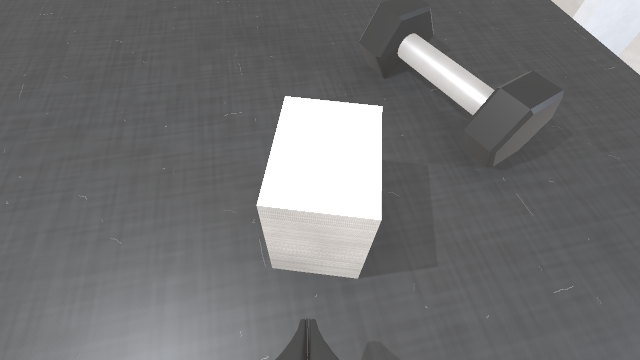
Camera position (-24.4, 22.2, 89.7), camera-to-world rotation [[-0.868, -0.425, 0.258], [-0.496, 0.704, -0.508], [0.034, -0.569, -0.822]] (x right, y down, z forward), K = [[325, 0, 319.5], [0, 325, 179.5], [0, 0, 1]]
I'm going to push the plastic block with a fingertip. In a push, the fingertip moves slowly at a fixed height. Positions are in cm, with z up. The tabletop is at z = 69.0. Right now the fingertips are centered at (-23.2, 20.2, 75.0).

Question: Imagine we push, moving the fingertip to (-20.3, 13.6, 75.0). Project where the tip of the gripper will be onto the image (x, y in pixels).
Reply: (324, 189)

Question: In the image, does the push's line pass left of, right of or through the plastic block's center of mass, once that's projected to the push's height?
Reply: Through it

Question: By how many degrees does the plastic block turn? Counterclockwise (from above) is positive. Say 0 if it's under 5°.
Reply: 0

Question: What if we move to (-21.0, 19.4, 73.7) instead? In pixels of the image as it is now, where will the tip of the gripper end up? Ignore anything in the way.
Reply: (275, 298)

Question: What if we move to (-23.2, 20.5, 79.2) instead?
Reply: (304, 319)

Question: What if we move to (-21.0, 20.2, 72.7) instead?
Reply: (269, 318)

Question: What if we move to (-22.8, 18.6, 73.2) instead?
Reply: (317, 306)

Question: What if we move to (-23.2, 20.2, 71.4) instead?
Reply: (307, 348)

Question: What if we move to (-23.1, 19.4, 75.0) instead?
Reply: (314, 317)
